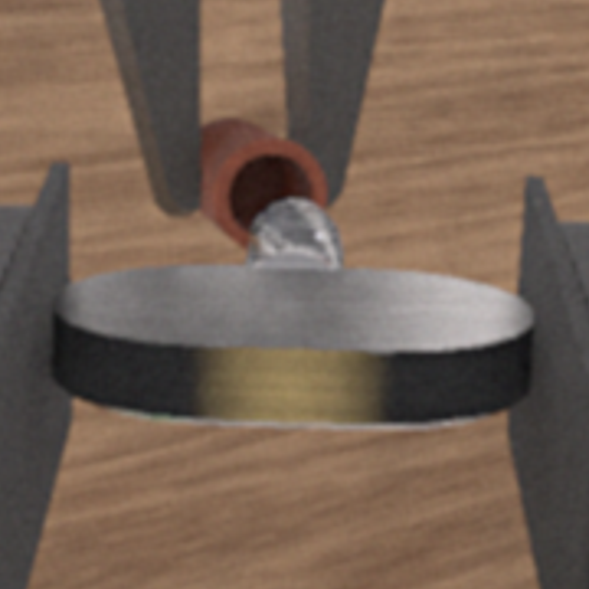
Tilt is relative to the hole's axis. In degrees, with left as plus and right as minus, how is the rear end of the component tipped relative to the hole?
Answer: +13°
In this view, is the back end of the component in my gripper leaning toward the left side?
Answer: Yes
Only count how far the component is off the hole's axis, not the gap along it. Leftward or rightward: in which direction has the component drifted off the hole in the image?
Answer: Leftward
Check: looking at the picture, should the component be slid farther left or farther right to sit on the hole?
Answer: Farther right
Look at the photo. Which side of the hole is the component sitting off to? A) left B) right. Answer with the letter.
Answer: A
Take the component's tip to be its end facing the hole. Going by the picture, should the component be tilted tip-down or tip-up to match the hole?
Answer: tip-down
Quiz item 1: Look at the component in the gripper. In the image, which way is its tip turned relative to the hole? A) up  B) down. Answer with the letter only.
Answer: A
